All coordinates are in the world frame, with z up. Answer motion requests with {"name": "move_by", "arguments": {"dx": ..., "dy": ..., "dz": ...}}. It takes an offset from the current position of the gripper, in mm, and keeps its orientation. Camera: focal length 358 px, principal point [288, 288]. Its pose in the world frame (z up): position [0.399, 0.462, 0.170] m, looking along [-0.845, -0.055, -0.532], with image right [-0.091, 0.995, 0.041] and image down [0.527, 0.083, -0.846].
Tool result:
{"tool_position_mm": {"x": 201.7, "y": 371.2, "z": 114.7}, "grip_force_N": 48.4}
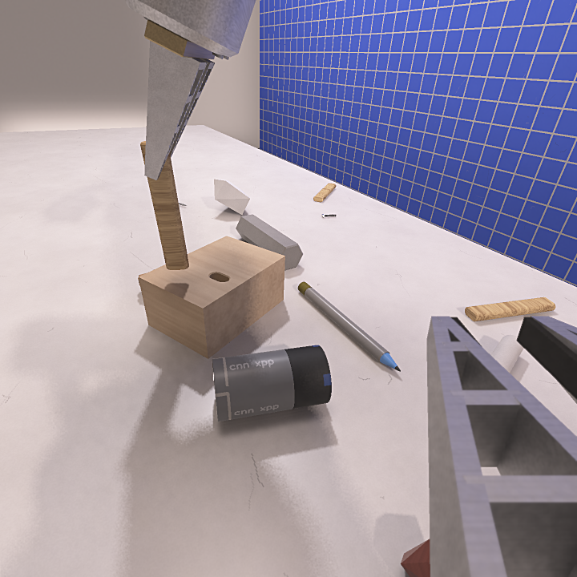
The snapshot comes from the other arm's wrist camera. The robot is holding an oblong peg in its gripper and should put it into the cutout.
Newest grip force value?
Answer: 48.4 N
